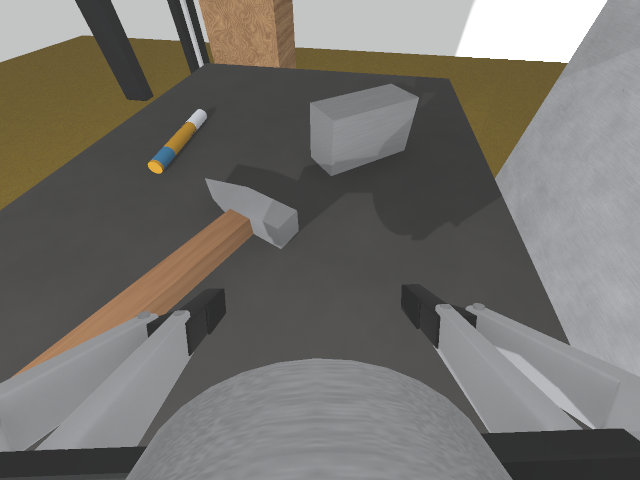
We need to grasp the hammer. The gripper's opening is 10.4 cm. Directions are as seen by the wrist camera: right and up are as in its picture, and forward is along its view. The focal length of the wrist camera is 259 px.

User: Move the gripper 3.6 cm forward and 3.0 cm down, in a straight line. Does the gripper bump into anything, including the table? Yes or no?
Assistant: Yes

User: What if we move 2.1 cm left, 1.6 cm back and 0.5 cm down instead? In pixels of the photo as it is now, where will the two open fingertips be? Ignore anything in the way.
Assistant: [174, 318] and [371, 313]

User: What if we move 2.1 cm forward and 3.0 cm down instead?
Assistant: [237, 338] and [391, 334]

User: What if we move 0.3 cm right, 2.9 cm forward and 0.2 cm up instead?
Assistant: [244, 288] and [392, 284]

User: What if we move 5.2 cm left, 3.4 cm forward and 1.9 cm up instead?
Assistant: [170, 262] and [315, 260]

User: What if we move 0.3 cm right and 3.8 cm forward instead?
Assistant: [248, 288] and [388, 285]

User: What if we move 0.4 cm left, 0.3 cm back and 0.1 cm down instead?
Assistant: [217, 302] and [396, 298]

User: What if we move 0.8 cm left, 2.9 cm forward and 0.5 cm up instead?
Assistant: [229, 283] and [377, 280]

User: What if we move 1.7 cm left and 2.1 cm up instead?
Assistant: [197, 265] and [373, 262]
